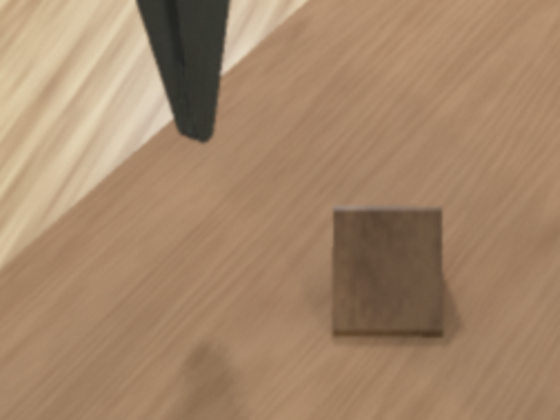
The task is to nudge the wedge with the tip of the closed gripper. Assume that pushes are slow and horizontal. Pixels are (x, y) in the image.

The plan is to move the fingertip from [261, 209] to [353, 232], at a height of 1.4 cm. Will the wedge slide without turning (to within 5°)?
No

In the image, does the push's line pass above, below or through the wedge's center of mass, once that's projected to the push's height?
Above it

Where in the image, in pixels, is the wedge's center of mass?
[387, 269]

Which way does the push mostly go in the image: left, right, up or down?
right
